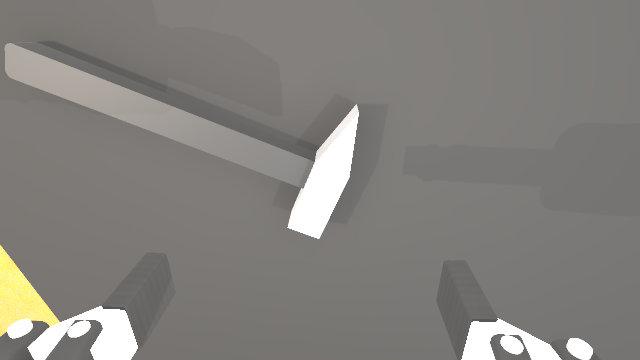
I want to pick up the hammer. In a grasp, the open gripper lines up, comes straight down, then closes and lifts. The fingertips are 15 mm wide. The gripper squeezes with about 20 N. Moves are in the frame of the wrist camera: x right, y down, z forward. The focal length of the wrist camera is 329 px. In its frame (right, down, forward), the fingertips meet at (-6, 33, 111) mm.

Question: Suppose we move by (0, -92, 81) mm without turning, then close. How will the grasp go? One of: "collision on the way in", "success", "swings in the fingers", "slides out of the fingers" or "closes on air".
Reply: closes on air

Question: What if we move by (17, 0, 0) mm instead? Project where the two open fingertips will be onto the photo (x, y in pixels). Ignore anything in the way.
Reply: (221, 273) and (490, 281)

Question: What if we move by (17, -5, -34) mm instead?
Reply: (179, 292) and (567, 304)

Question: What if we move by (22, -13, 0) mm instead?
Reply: (236, 236) and (506, 242)

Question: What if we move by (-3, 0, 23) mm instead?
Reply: (189, 257) and (411, 263)
